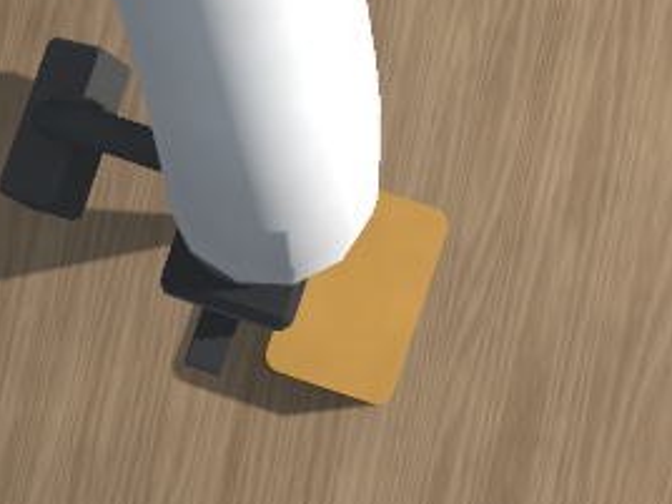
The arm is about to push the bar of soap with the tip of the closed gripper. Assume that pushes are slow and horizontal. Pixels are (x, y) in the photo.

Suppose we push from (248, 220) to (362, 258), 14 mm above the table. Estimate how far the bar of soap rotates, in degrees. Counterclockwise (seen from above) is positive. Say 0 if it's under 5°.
-22
